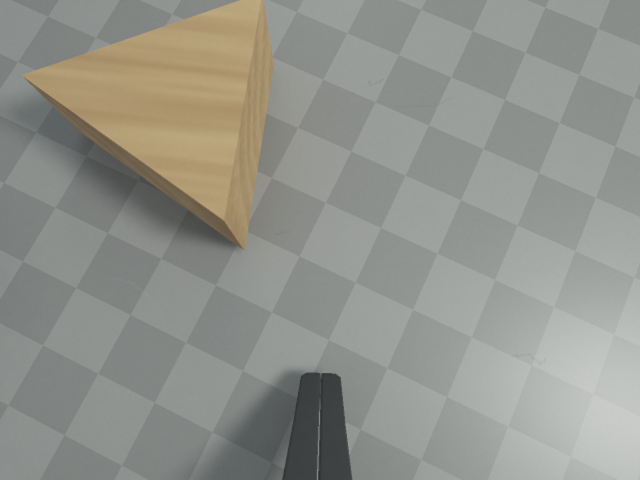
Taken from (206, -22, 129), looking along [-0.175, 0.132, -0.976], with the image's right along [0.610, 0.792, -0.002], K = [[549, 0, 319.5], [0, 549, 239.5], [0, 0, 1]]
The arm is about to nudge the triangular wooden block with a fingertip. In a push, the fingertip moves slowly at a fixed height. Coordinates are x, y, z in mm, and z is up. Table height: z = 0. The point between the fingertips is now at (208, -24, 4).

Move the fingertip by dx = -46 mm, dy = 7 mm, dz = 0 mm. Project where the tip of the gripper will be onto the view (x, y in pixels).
(226, 199)

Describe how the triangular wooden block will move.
It slides along with almost no turn.
